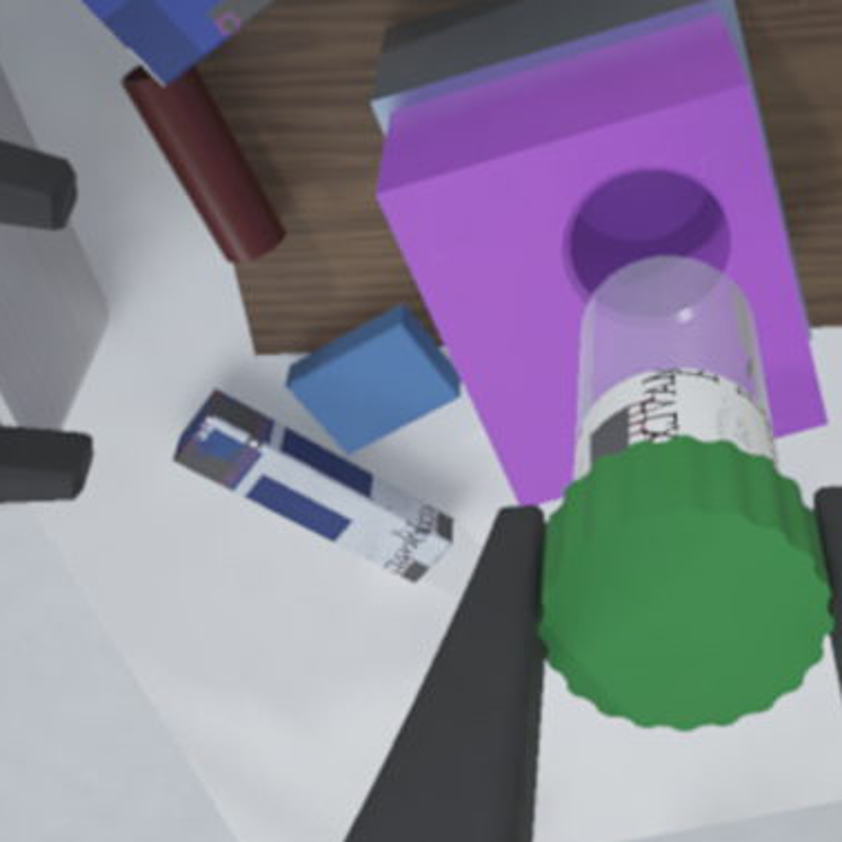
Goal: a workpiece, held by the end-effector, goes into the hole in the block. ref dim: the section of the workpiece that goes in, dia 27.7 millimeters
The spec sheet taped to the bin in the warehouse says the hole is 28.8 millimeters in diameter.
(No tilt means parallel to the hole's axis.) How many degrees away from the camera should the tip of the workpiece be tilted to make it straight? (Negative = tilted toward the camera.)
-3.0°
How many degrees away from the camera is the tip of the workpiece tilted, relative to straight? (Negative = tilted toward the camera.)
3.0°
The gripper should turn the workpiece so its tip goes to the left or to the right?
So the tip goes to the left.
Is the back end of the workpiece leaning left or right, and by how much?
Left, 3.3°
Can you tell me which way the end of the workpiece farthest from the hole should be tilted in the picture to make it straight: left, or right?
Right
